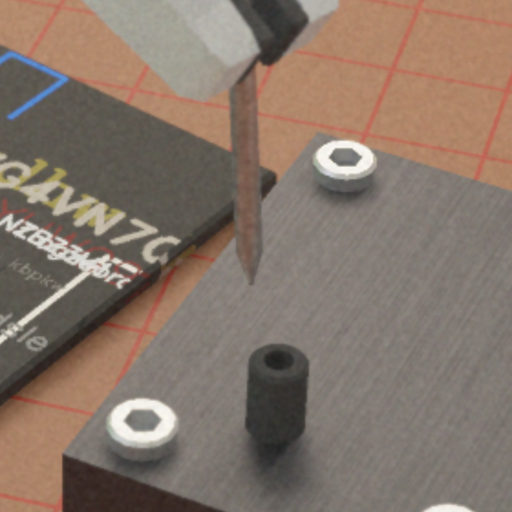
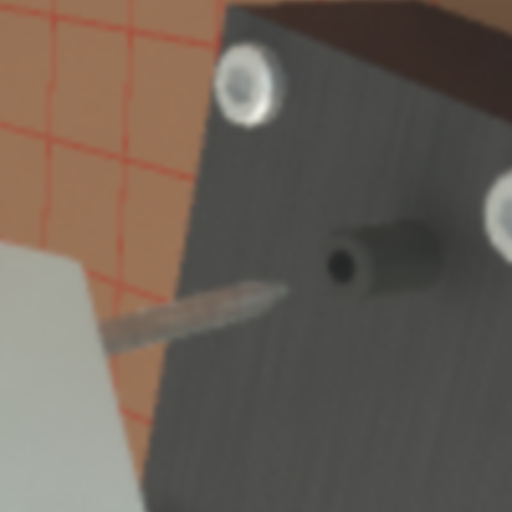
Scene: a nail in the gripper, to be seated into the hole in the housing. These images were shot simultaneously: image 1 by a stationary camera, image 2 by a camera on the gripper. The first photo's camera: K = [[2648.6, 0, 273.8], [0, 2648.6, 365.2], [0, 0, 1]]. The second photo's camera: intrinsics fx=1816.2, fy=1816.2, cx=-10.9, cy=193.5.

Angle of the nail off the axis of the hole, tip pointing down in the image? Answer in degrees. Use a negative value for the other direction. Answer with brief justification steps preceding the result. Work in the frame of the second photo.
Tip at (288, 288)
10 mm back along its center line: (189, 315)
If it were straight, that would be at (180, 305)
The difference has a component of 11.1 px down in the image
At about 14.68 px/mm, that's 11.1 / 14.68 = 0.8 mm
Its rear end leans asin(0.8 / 10) = 5° that way, so its tip points up in the image
Answer: -5
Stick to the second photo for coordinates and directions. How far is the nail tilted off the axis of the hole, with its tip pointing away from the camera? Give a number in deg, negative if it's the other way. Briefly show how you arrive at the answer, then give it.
Tip at (288, 288)
10 mm back along its center line: (189, 315)
If it were straight, that would be at (180, 305)
The difference has a component of 6.4 px toward the camera
At about 9.28 px/mm, that's 6.4 / 9.28 = 0.7 mm
Its rear end leans asin(0.7 / 10) = 4° that way, so its tip points away from the camera
Answer: +4
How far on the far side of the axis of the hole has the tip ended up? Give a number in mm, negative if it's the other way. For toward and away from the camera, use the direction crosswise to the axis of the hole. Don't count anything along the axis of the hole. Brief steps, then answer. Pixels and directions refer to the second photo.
The second photo: tip at (288, 288), hole at (341, 266)
The first photo: tip at (250, 284), hole at (278, 360)
Let g be the gap along the axis, d the offset away from the second photo's camera, and s the offset downward in the second photo
s ≈ 1.0 mm
In the second photo it looks 3.9 mm out along the axis: 0.72 g + 0.7 d = 3.9
In the first photo it looks -2.9 mm across the axis (right is positive): 0.99 d - 0.12 s = -2.9
Solving: g = 8.1 mm, d = -2.8 mm
Answer: -2.8
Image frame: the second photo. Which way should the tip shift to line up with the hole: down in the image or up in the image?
Up
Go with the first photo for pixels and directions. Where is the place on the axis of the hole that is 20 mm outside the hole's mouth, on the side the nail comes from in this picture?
(289, 185)
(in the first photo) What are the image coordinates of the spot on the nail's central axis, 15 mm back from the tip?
(244, 142)
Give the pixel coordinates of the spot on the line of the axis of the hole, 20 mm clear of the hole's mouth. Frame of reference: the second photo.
(133, 298)
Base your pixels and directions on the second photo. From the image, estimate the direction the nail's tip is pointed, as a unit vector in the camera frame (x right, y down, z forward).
[0.78, -0.15, 0.61]
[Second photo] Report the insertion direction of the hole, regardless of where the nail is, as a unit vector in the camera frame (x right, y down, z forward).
[0.83, -0.09, 0.55]
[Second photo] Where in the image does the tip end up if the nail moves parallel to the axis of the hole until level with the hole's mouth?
(370, 275)
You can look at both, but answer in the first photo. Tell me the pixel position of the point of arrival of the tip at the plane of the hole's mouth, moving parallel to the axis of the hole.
(247, 353)
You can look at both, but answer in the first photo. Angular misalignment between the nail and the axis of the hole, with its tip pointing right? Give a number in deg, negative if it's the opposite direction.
+4
